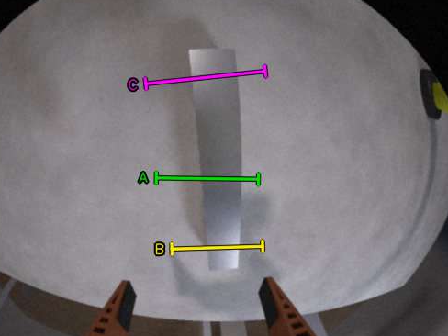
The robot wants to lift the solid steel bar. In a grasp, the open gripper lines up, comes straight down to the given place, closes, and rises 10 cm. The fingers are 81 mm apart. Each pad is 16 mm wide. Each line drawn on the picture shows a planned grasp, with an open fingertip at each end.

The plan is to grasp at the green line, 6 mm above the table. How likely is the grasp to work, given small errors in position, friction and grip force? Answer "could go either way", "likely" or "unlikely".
likely
